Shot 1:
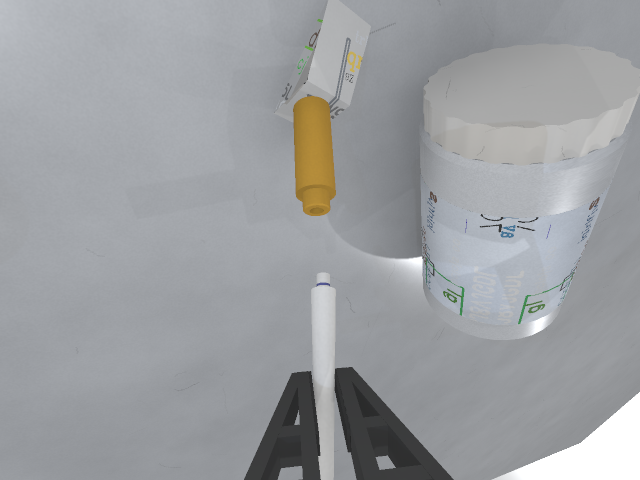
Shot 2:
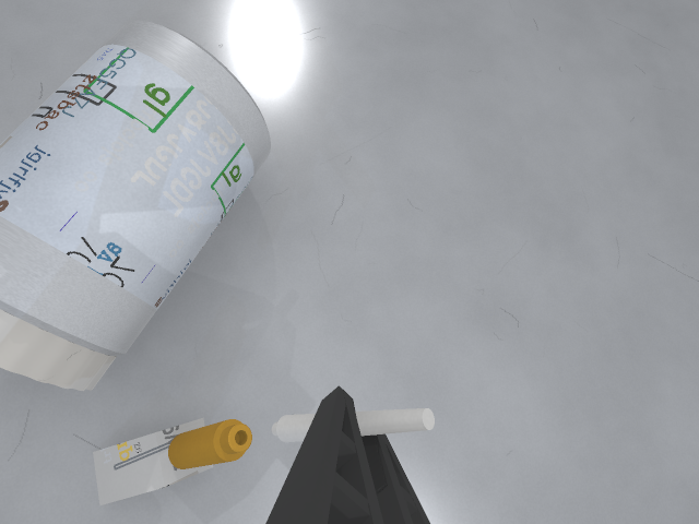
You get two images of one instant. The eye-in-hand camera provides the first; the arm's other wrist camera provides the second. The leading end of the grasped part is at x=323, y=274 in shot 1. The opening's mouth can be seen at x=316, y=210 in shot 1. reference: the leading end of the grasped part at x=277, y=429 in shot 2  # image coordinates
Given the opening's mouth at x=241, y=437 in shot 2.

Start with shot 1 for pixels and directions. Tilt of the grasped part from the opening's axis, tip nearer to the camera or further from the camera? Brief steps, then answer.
If it were straight, the grasped part would be seen about 74° from end-on
It's seen about 70° from end-on
Its rear end leans 74 - 70 = 4° nearer to the camera, so its tip points further from the camera
=> further
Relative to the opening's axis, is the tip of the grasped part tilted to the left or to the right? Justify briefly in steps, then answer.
Tip at x=323, y=274
30 mm back along its center line: x=324, y=389
If it were straight, that would be at x=329, y=389
The difference has a component of 5.5 px to the left
At about 4.01 px/mm, that's 5.5 / 4.01 = 1.4 mm
Its rear end leans asin(1.4 / 30) = 3° that way, so its tip points to the right
=> right
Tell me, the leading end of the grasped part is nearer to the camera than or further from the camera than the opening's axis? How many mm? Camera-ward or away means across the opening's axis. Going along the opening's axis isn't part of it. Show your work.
Shot 1: tip at x=323, y=274, opening at x=316, y=210
Shot 2: tip at x=277, y=429, opening at x=241, y=437
Let g be the gap along the axis, d the offset away from shot 1's camera, and s the offset to the right in shot 1
s ≈ 0.9 mm
In shot 1 it looks 17.9 mm out along the axis: 0.9 g + 0.44 d = 17.9
In shot 2 it looks 0.0 mm across the axis (down is positive): -0.74 d - 0.67 s = 0.0
Solving: g = 20.3 mm, d = -0.8 mm
=> 0.8 mm nearer
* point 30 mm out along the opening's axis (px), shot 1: x=321, y=309
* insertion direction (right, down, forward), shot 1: [-0.05, -0.93, 0.35]
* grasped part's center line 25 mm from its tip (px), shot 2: x=339, y=424
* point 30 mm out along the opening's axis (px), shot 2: x=302, y=423
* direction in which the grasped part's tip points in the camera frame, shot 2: [-0.70, 0.30, 0.65]
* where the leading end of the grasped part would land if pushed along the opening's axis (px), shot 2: x=237, y=438
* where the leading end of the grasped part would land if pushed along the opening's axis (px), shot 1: x=319, y=209
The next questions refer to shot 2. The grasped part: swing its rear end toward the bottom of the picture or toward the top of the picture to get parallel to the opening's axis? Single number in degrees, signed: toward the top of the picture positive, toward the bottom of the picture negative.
5
